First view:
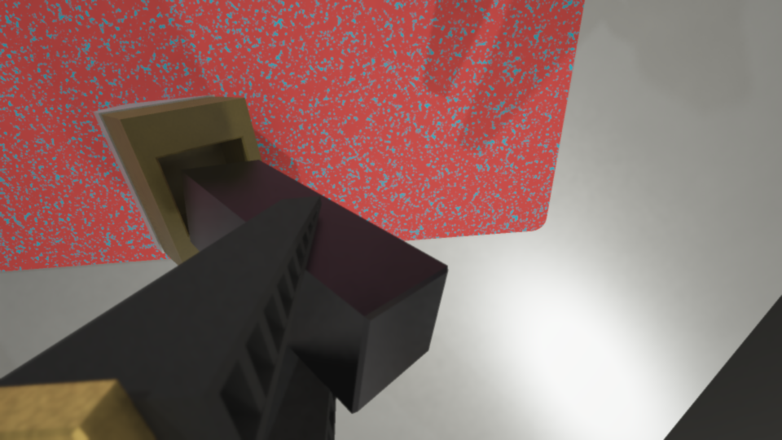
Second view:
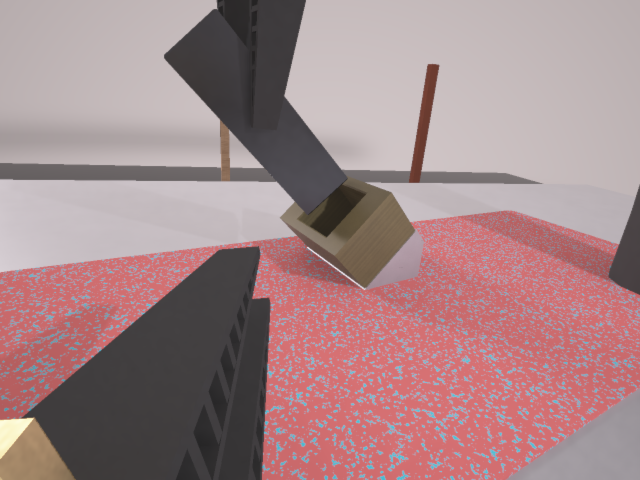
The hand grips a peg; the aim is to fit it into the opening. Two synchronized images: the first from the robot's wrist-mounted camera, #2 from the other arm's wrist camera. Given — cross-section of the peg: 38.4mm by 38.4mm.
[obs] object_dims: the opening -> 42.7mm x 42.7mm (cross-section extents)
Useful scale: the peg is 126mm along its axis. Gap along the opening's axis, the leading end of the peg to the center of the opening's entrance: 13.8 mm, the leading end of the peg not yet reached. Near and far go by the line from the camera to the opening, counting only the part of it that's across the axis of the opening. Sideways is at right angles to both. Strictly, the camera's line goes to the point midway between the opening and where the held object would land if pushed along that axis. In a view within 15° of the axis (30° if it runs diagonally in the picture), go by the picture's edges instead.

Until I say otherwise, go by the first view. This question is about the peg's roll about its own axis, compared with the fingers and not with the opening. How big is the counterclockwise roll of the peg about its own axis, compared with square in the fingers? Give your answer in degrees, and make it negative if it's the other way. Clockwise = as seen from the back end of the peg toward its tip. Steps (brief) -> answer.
Across its tip, its midline runs from (187, 206) to (256, 192)
Square in the fingers, that would run from (188, 211) to (256, 187)
So it's rolled about 9° clockwise
=> -9
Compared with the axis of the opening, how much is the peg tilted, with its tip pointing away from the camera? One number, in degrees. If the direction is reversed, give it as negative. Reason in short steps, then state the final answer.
Tip at (224, 198)
50 mm back along its center line: (275, 238)
If it were straight, that would be at (273, 222)
The difference has a component of 9.9 px farther from the camera
At about 1.98 px/mm, that's 9.9 / 1.98 = 5.0 mm
Its back end leans asin(5.0 / 50) = 6° that way, so its tip points closer to the camera
=> -6
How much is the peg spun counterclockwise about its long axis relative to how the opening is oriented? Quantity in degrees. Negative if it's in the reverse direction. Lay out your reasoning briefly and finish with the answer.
Across its tip, its midline runs from (187, 206) to (256, 192)
Matched to the opening, that would run from (188, 211) to (256, 187)
So it's rolled about 9° clockwise
=> -9
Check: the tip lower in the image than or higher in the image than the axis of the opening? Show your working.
Tip at (224, 198), opening at (216, 185)
Gap along the axis ≈ 13.8 mm
Pushed straight in, it lands at (213, 193)
Its miss has a component of 8.2 px down in the image
Scale that way ≈ 1.84 px/mm
Offset = 8.2 / 1.84 = 4.5 mm
=> Lower
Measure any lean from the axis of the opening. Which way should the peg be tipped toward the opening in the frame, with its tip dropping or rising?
dropping
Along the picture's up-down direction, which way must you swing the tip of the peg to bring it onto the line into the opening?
Downward
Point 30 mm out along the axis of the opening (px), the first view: (240, 196)
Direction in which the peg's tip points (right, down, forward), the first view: [-0.73, -0.38, 0.57]
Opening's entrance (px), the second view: (330, 206)
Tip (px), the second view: (320, 191)
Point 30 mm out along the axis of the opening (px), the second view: (308, 179)
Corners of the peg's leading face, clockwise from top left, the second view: (296, 200), (329, 169), (346, 180), (309, 214)
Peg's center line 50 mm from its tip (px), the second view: (275, 138)
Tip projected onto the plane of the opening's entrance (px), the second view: (329, 203)
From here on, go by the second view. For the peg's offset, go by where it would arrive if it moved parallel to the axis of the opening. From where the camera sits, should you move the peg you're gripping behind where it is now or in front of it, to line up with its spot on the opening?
In front
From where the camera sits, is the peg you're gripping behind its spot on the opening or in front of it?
Behind
